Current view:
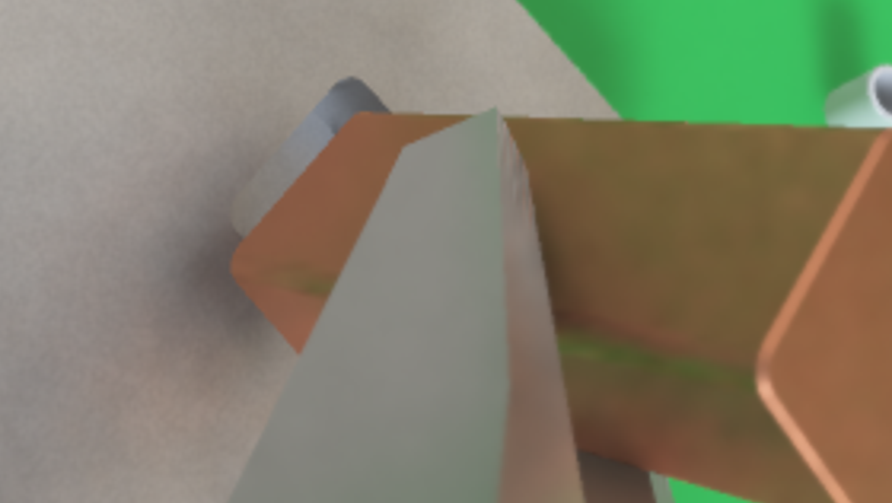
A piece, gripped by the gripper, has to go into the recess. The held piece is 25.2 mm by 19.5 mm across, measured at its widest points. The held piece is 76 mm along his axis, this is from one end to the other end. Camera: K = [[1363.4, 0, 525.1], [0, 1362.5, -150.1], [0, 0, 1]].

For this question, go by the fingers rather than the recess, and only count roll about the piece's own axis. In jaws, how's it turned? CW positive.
-10°
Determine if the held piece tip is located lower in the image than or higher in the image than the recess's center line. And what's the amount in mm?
5 mm lower
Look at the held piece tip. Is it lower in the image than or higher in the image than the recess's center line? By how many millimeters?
5 mm lower
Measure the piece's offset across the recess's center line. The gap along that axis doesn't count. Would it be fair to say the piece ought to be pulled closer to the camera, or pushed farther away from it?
pushed
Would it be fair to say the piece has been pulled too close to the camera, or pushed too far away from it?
pulled
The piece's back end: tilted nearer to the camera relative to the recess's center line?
No
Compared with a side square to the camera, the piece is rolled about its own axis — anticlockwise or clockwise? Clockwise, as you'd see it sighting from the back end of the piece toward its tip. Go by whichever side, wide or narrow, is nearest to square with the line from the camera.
Clockwise
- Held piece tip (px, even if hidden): (341, 238)
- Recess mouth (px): (340, 192)
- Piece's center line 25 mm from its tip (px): (473, 259)
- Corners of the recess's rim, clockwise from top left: (350, 67), (448, 173), (330, 327), (220, 214)
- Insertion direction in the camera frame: [-0.55, 0.28, 0.79]
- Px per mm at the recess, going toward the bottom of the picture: 7.9
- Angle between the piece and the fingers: 46°
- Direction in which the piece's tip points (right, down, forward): [-0.65, 0.13, 0.75]
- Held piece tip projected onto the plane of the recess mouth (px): (294, 244)
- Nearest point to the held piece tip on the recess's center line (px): (388, 183)
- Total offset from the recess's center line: 9 mm
